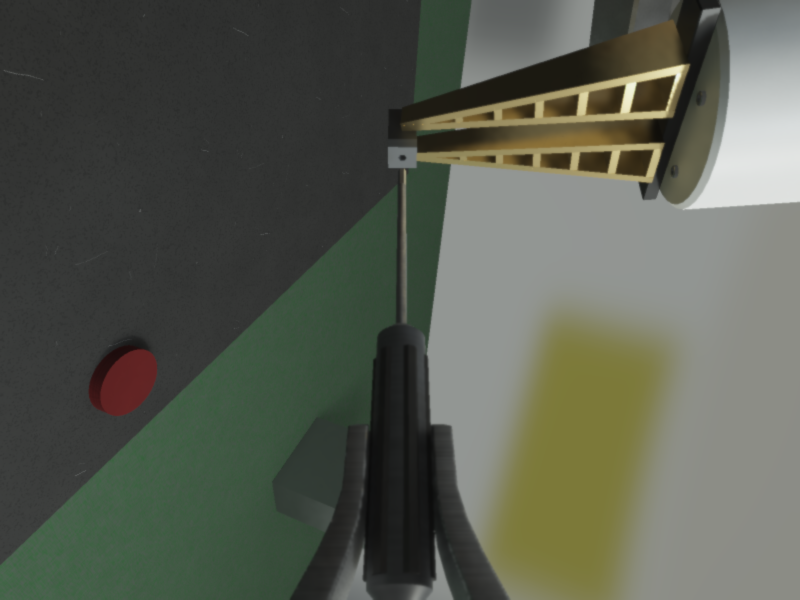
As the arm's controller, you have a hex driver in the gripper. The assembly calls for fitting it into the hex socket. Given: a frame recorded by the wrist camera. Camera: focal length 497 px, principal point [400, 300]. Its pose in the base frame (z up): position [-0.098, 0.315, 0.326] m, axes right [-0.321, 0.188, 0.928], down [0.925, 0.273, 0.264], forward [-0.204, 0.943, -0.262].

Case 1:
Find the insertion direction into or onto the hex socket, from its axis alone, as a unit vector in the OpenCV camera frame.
[0.00, -0.85, 0.52]
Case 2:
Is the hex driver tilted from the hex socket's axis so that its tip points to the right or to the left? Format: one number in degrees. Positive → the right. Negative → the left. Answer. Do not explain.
0
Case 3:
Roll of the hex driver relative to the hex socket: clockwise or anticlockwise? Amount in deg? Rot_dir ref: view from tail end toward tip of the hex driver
Hard to tell from this view: probably between 8° clockwise and 31° anticlockwise. A closer look or another angle would help.
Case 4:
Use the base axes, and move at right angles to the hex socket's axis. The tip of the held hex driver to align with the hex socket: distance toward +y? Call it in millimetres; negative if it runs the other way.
+3
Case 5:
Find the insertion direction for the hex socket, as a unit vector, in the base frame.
[-0.90, 0.26, -0.36]
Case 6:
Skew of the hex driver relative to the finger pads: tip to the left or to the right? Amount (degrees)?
0°
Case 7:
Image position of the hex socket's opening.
[402, 157]
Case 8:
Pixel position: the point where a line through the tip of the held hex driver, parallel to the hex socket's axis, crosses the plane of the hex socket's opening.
[401, 152]
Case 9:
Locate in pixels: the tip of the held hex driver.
[401, 171]
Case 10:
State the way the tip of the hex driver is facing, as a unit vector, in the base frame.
[-0.84, 0.40, -0.37]
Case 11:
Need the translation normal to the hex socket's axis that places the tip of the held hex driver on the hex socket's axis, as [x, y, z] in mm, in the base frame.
[0.9, 3.0, -0.1]
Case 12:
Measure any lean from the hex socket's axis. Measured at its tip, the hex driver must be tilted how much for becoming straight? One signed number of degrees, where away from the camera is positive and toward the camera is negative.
-9°
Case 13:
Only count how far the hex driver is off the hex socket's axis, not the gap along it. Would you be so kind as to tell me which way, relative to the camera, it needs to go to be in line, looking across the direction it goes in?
Away from the camera
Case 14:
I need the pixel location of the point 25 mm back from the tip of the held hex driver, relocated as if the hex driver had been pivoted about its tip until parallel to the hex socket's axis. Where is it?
[402, 218]
